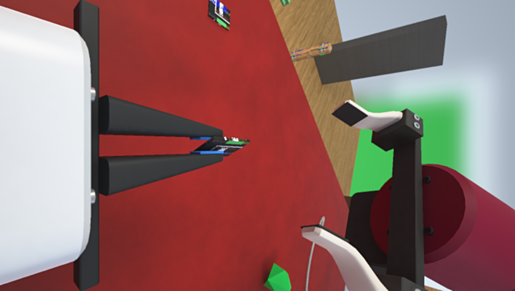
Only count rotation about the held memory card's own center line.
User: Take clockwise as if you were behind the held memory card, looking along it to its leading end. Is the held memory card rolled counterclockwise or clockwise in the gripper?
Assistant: counterclockwise
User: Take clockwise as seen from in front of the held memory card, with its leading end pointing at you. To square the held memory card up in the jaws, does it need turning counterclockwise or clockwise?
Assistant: counterclockwise
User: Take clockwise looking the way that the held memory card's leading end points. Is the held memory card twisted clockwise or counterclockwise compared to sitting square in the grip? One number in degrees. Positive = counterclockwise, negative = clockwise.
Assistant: 25.3
